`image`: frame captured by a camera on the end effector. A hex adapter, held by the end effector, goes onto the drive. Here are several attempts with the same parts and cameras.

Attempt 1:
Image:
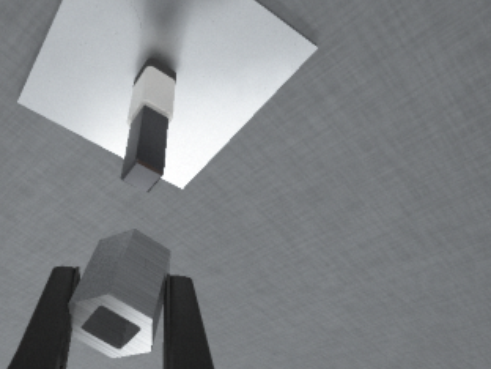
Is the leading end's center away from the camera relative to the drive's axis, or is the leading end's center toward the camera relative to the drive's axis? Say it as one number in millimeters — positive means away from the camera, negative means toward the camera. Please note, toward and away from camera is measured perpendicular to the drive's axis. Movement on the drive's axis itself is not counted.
1.9
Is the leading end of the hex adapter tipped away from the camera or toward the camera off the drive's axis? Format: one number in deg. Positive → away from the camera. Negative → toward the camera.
10.2
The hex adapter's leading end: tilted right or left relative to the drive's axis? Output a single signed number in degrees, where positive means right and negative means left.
8.8
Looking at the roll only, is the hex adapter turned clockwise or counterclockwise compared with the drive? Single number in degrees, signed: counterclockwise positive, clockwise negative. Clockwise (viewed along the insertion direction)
2.2
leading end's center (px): (135, 260)

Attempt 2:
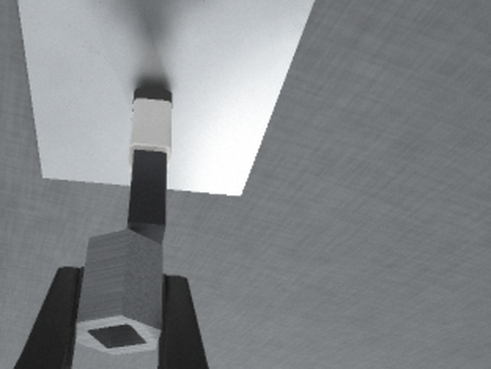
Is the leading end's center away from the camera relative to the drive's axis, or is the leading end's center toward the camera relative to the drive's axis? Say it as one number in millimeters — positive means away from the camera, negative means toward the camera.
-1.7
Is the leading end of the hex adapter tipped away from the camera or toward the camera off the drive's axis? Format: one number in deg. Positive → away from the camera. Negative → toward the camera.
0.0
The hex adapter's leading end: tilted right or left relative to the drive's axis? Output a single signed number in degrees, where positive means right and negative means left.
0.0
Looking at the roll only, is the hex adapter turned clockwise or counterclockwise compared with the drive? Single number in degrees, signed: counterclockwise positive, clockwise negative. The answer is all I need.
28.3
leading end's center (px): (124, 253)

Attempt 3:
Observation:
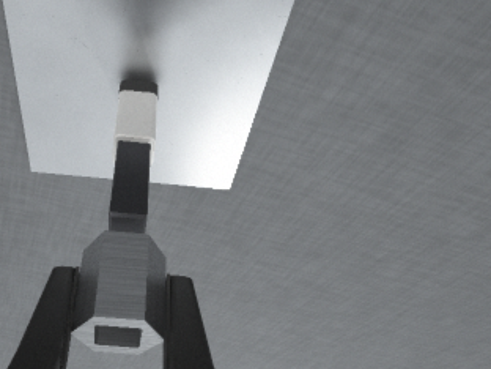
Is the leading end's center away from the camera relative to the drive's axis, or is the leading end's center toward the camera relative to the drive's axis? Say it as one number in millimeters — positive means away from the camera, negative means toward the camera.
0.0
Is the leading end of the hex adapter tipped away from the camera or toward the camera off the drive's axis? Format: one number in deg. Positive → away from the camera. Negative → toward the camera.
0.0
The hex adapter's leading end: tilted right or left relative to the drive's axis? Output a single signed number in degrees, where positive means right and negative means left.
0.0
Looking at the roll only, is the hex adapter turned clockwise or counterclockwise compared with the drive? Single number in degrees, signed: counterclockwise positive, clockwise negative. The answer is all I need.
0.0
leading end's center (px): (124, 253)

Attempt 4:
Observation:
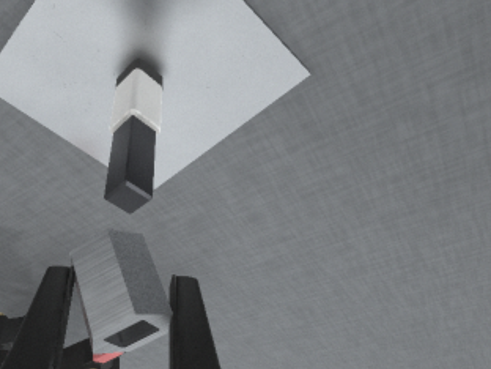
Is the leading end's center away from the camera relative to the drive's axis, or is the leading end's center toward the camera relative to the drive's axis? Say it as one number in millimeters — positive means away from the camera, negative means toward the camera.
2.1
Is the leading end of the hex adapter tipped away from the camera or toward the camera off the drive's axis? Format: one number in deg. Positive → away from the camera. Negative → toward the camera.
-1.4
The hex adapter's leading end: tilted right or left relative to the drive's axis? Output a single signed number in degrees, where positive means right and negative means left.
-21.0
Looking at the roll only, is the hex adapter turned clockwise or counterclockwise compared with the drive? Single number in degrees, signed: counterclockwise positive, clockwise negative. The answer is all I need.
-22.8
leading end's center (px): (106, 252)

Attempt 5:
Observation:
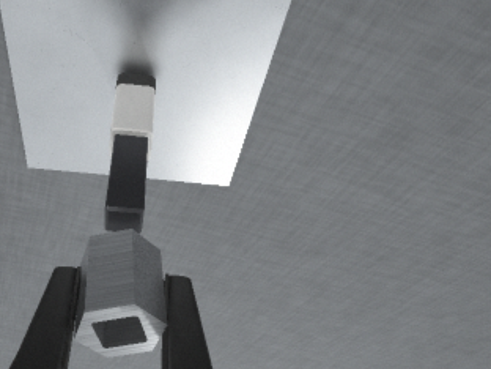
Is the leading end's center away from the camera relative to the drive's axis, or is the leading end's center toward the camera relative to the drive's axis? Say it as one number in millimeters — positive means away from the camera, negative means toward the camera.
4.8
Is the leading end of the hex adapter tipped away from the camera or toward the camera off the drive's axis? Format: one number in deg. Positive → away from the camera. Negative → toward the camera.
9.0
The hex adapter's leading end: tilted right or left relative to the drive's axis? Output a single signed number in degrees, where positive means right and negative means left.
-4.0
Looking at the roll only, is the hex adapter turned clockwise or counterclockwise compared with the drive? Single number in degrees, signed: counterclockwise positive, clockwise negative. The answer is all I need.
16.9
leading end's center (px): (120, 256)

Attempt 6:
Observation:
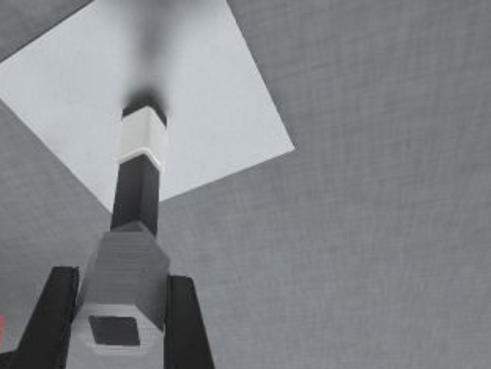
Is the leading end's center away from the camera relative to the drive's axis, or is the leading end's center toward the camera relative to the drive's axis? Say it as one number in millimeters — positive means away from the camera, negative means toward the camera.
-6.6
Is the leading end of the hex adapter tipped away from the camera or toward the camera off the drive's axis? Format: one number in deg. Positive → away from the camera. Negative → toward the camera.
8.2
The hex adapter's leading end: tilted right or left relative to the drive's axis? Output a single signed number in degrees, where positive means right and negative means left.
4.1
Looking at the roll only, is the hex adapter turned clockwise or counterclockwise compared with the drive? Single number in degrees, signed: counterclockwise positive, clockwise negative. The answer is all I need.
-25.9
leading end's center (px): (129, 258)

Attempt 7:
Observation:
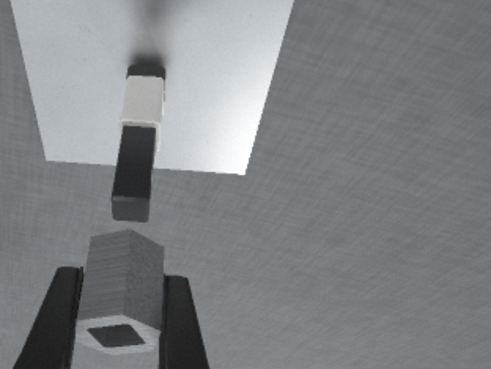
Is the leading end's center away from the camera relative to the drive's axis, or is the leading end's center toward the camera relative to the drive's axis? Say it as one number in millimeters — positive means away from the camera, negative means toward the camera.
2.5
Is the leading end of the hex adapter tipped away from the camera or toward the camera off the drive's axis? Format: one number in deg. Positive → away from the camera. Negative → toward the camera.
2.3
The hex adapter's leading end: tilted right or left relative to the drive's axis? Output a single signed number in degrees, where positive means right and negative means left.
-0.9
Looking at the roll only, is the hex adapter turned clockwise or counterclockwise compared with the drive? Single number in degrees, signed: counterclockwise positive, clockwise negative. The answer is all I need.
22.0
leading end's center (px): (125, 253)

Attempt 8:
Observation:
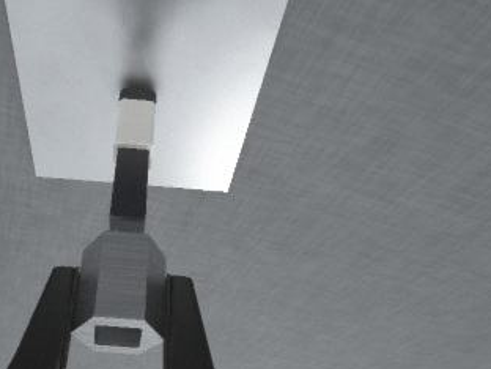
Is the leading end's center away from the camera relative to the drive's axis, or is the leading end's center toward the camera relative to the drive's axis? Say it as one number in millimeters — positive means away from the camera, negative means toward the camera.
-7.4
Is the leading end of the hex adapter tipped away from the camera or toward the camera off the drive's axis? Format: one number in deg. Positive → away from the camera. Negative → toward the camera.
0.0
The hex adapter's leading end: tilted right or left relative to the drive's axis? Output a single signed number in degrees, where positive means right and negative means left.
0.0
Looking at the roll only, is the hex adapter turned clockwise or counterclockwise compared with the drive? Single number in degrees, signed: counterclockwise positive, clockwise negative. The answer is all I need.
-0.9
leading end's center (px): (124, 253)
